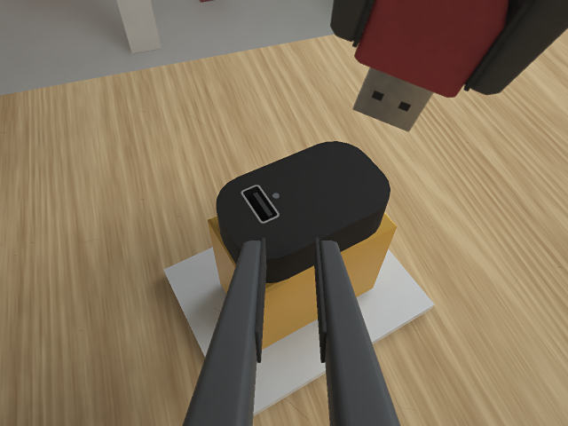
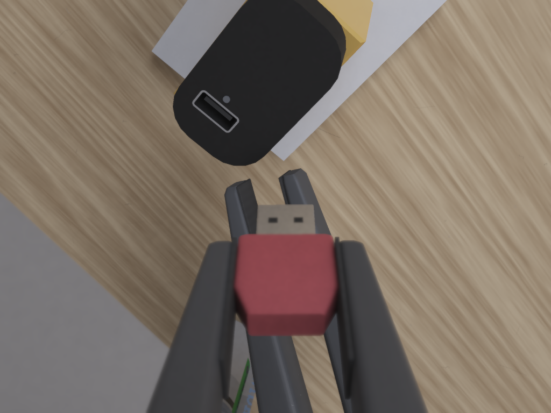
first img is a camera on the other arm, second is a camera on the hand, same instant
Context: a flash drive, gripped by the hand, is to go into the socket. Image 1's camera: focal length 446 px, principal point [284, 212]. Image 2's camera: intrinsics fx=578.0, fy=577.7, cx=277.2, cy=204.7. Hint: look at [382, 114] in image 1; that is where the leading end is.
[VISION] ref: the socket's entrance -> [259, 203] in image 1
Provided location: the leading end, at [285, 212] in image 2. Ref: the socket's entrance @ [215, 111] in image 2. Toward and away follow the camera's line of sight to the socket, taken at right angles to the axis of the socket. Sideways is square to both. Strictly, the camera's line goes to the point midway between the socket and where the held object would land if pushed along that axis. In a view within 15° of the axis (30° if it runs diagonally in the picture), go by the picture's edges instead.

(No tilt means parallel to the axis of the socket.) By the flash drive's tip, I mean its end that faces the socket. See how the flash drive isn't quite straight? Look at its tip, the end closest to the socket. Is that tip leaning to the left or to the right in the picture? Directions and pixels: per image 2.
Left
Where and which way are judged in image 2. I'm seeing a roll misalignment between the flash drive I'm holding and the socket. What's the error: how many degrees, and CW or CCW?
40° CCW
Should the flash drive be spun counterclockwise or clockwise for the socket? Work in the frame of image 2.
Clockwise
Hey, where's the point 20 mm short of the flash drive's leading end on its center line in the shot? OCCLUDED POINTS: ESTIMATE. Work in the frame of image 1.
[427, 28]
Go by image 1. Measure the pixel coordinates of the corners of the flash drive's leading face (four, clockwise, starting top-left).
[357, 95], [413, 117], [408, 133], [351, 110]
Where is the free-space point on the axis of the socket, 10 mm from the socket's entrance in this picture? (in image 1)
[258, 181]
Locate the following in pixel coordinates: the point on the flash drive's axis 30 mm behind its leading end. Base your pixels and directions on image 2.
[286, 314]
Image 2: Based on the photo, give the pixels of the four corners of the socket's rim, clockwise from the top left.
[203, 91], [238, 120], [227, 131], [193, 103]
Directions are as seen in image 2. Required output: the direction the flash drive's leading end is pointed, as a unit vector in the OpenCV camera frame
[0.01, -0.59, 0.81]
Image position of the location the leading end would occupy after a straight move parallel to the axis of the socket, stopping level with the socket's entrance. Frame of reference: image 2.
[313, 125]
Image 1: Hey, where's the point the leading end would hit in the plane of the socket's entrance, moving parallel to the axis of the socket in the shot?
[351, 237]
